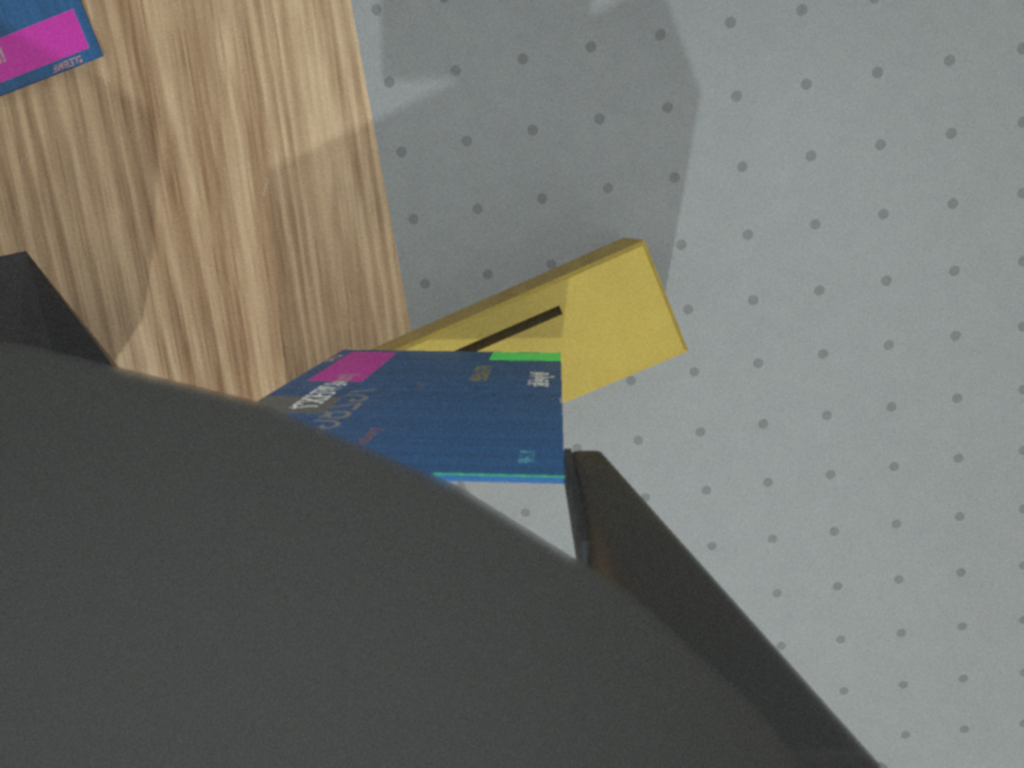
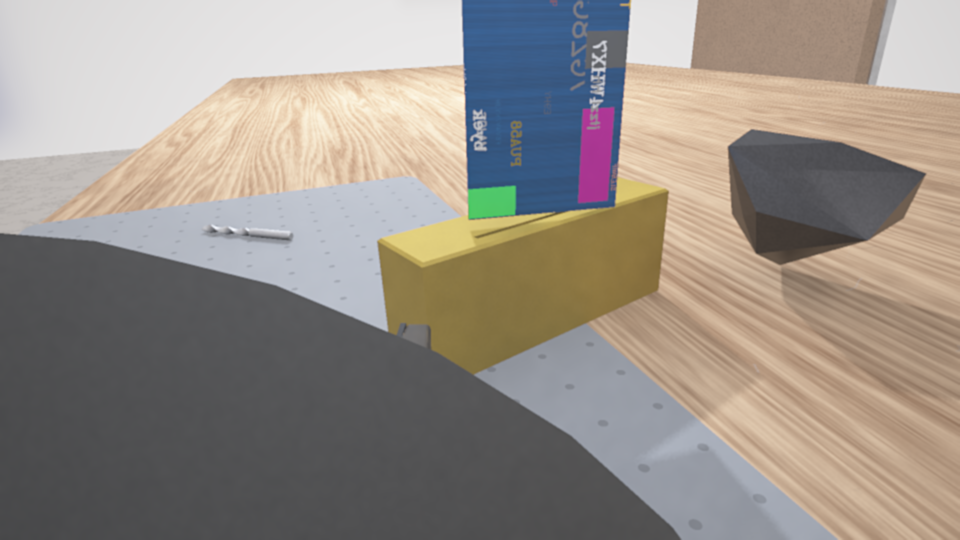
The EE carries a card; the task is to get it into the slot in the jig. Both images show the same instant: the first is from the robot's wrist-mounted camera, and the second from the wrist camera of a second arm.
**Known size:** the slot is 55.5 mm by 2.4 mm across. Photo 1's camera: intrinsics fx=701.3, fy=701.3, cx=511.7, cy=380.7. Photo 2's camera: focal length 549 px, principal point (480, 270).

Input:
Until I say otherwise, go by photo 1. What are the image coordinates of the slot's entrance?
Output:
(458, 354)

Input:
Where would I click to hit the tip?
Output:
(451, 352)

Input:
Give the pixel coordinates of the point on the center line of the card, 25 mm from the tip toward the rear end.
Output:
(433, 374)

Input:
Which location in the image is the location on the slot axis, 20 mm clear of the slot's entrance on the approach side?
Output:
(447, 369)

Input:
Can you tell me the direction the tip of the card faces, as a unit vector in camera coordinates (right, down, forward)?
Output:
[0.06, -0.22, 0.97]

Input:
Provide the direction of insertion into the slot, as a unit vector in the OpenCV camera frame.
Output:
[0.04, -0.21, 0.98]

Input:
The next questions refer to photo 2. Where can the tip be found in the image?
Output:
(543, 213)

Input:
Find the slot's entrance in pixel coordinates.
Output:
(538, 219)

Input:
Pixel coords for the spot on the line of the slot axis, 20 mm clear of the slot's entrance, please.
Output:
(538, 163)

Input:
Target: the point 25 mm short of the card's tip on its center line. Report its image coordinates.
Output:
(545, 141)

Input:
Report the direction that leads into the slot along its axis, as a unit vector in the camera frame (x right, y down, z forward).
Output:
[0.04, 0.91, 0.41]

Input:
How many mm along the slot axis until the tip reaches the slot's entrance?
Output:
2 mm

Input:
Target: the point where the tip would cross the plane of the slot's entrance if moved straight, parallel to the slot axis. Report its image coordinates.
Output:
(543, 219)

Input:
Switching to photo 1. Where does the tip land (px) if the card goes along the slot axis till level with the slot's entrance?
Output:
(452, 351)

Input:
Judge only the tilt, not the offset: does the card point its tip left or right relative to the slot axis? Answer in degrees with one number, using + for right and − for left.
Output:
1

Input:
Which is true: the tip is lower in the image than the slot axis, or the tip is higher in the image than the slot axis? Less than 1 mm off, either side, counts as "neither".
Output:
neither

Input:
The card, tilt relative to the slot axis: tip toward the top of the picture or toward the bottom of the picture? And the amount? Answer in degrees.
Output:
Up, 1 degree

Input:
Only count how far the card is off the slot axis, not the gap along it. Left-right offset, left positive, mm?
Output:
2 mm

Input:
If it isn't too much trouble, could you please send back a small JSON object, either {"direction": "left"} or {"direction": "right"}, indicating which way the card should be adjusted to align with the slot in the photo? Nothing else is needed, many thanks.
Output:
{"direction": "right"}

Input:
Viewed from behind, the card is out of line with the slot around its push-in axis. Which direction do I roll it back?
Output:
Counterclockwise

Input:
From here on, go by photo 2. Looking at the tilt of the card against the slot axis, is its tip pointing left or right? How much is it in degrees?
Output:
Left, 1 degree
